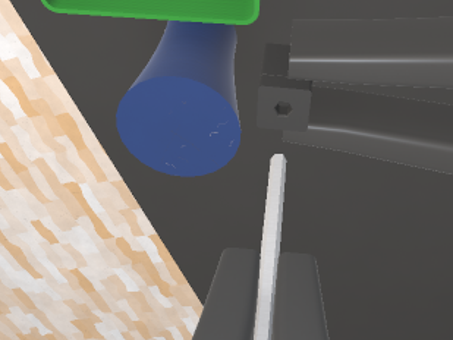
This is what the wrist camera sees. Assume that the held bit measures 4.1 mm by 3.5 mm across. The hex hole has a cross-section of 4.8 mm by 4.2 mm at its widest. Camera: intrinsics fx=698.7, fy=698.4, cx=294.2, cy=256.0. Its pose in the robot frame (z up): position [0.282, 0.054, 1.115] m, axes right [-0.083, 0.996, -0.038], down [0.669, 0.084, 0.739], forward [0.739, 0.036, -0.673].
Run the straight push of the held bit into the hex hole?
Not yet. Swing the held bit's back end 7° to the far side, pivoting on its leading end. Then push it straight in.
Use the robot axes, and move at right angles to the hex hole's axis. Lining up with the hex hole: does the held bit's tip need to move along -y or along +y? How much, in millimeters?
0.1 mm +y
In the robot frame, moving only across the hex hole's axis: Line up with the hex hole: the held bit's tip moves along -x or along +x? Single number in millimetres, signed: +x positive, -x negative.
+0.1
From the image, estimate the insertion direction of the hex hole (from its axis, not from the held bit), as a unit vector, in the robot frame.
[0.04, 0.00, -1.00]
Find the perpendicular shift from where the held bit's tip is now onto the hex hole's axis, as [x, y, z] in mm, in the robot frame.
[0.1, 0.1, 0.0]
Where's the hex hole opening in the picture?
(283, 109)
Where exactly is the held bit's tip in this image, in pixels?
(278, 159)
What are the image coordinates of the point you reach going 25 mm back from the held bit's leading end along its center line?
(273, 215)
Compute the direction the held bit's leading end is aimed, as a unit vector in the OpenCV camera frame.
[0.03, -0.63, 0.78]
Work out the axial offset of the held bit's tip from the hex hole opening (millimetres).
23.0
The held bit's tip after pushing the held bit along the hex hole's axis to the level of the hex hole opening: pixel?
(282, 109)
